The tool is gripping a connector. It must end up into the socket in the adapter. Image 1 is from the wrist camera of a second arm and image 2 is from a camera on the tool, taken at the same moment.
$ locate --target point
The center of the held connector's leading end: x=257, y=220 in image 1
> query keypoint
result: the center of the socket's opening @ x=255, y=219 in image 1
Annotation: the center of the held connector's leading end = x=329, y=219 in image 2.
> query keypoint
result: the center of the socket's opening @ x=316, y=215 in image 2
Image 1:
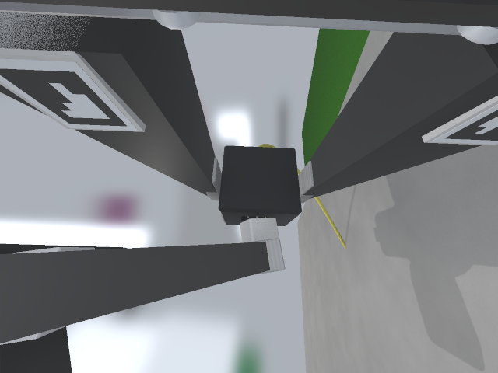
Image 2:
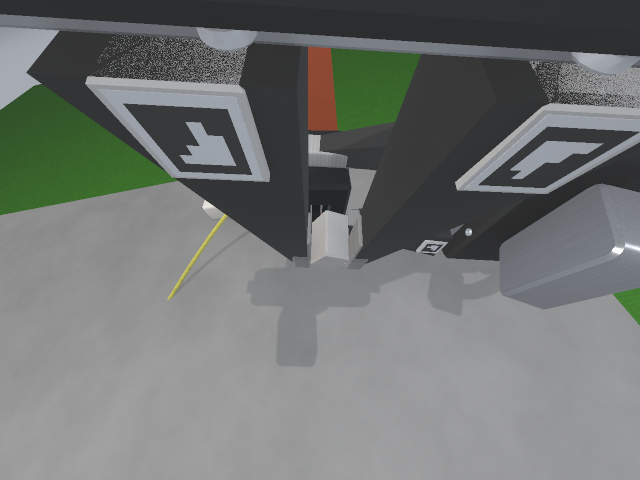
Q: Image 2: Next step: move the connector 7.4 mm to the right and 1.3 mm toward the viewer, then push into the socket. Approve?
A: Not yet. That move goes the wrong way. Tilt the connector's rear end 4° to the right and 9° toward the viewer, pivoting on its leading end. Roll it 24° anticlockwise, as seen from its rear end. Move the connector 7.4 mm to the left and 1.3 mm toward the viewer. Then slide it straight in.
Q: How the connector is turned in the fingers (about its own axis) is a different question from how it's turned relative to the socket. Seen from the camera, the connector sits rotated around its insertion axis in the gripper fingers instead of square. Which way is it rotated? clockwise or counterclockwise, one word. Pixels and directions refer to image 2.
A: clockwise
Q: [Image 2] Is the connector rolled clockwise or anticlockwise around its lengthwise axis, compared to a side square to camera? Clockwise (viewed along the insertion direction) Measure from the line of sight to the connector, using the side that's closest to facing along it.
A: clockwise
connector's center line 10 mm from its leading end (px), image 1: x=260, y=236
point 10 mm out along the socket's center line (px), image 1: x=255, y=234
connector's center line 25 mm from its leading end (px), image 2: x=329, y=260
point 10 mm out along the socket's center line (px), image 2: x=317, y=230
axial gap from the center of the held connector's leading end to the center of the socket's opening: 2.4 mm
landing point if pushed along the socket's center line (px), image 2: x=329, y=216
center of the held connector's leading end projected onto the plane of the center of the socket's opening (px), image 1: x=257, y=216
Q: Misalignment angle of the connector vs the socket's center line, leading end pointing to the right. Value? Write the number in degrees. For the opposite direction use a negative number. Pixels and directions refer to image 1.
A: -9
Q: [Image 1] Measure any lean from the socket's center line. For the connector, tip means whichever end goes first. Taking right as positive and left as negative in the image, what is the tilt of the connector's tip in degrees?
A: -9°
